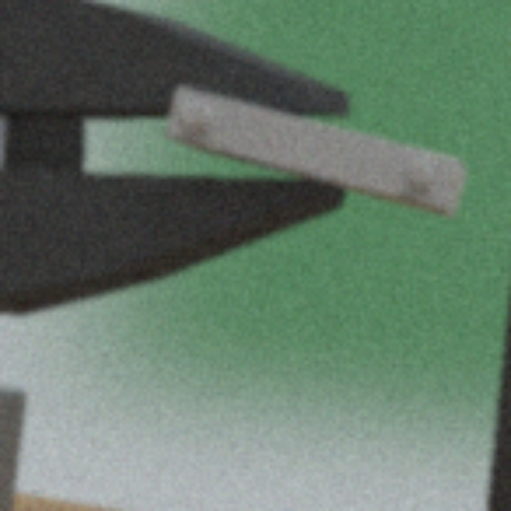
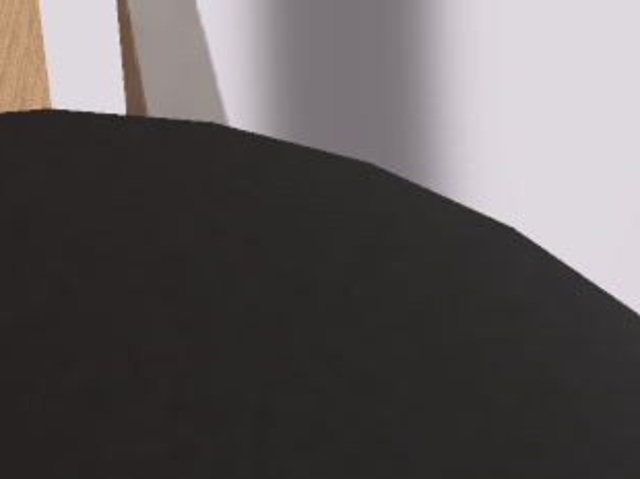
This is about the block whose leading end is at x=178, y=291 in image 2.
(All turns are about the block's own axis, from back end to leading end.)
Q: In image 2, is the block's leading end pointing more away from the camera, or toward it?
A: Away
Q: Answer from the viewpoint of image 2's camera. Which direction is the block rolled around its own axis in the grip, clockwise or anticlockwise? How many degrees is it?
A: Anticlockwise, 11 degrees
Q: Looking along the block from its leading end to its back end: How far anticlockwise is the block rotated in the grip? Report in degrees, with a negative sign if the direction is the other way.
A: -11
